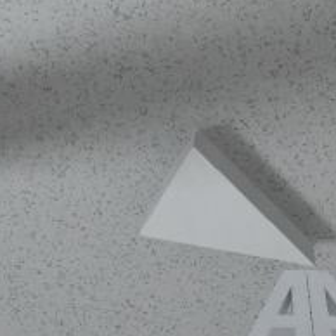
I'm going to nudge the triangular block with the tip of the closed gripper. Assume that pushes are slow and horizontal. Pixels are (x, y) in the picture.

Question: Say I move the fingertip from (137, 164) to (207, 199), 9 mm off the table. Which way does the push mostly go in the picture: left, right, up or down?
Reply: right

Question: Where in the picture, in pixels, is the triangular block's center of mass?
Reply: (218, 206)

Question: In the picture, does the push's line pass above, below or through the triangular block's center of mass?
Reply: Through it

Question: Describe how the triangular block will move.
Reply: It slides along with almost no turn.
